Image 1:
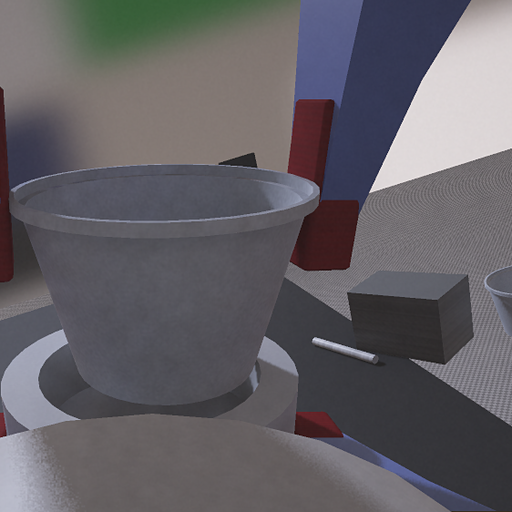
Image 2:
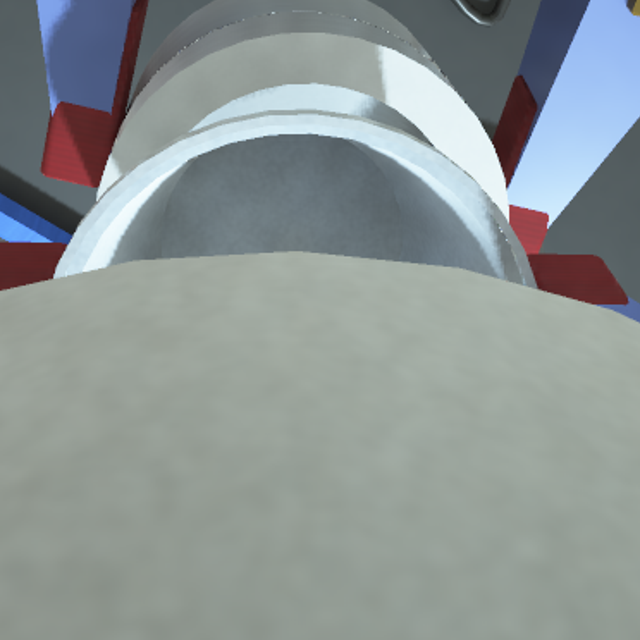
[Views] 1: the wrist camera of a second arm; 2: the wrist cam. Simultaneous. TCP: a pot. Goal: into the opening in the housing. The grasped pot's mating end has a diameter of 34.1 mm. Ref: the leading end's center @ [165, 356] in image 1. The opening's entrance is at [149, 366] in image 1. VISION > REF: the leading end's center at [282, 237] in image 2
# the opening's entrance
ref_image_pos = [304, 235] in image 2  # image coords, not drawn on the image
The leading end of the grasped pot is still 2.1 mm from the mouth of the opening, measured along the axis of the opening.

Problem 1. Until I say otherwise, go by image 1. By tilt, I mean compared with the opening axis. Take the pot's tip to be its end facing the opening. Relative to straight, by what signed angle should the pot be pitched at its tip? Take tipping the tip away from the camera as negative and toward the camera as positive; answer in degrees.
+2°
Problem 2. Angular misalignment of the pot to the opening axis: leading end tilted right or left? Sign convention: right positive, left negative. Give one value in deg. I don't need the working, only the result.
0
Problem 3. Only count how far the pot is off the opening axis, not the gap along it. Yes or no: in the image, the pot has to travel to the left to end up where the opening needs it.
Yes
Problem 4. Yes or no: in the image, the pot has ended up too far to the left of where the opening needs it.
No
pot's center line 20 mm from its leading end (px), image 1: [163, 257]
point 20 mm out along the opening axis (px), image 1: [146, 268]
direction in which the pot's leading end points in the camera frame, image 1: [0.02, 0.92, 0.40]
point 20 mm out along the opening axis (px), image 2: [314, 304]
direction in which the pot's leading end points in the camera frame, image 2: [-0.07, -0.22, 0.97]
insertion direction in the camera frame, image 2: [-0.06, -0.26, 0.96]
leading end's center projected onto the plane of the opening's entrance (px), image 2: [281, 231]
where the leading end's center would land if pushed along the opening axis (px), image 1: [165, 366]
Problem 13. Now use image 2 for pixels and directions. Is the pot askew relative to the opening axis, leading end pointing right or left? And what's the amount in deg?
0°
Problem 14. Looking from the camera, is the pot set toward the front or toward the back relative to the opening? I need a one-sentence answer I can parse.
It is set toward the front.
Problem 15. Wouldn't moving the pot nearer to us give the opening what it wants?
No
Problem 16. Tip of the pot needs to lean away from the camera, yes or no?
No
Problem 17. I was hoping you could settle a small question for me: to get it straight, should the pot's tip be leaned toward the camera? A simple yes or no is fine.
Yes
